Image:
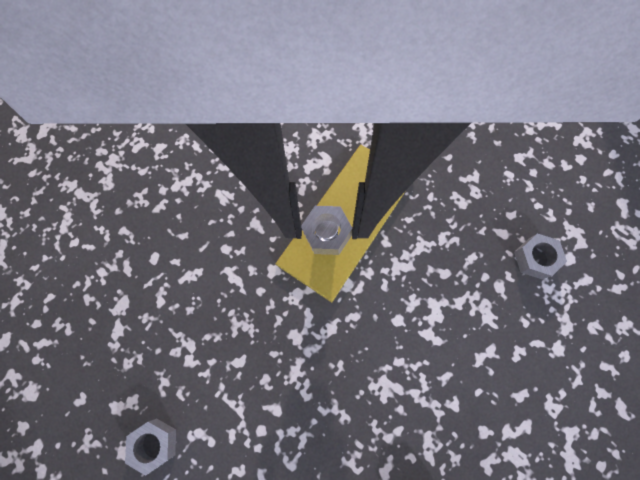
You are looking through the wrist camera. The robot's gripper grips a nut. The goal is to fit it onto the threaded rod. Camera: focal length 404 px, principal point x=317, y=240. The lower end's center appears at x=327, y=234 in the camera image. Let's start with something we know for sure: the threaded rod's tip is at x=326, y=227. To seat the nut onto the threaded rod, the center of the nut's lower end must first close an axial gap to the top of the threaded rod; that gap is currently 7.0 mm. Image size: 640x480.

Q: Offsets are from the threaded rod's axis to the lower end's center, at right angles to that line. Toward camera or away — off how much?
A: 6 mm toward the camera.

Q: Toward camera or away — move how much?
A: 6 mm away from the camera.

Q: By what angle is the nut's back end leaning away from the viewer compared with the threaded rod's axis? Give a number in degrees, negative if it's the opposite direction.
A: 0

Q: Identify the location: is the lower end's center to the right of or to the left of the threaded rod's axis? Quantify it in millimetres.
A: Right, 1 mm

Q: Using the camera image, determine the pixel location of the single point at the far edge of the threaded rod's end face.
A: x=325, y=215

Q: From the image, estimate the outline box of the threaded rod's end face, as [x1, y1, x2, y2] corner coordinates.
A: [313, 215, 338, 238]

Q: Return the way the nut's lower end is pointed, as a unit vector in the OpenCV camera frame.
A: [0.08, 0.27, 0.96]

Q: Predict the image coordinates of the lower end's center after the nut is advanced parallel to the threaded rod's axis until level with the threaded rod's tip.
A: x=327, y=238

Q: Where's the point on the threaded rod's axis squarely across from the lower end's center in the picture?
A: x=325, y=222

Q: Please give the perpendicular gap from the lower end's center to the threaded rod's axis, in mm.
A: 6 mm
